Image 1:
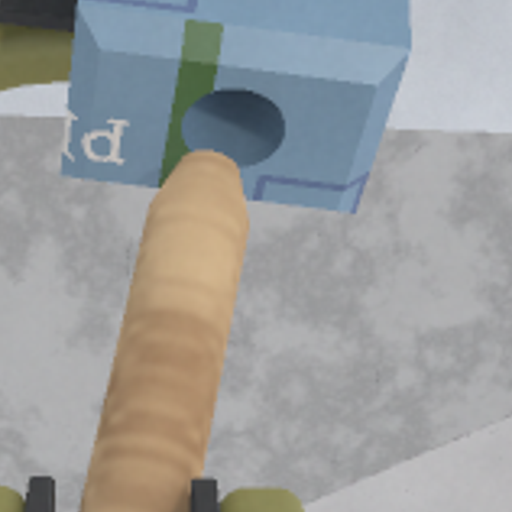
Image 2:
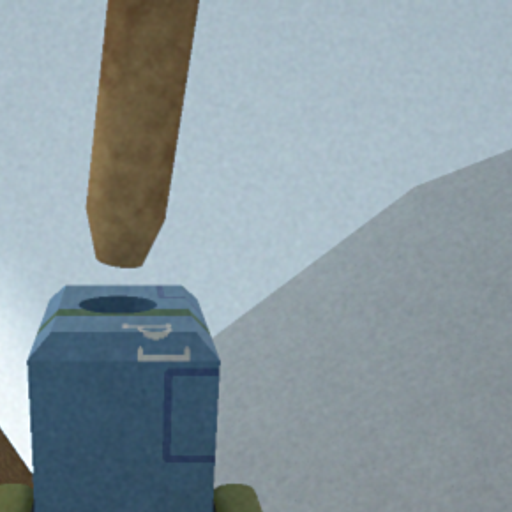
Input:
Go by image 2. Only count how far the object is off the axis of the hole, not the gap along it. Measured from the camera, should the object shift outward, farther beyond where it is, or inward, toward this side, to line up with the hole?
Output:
Outward
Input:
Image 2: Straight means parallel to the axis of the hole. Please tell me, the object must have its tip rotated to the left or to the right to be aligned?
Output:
To the right.
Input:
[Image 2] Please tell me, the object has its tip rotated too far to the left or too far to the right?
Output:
Too far to the left.
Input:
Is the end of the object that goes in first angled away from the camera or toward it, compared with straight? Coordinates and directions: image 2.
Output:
away
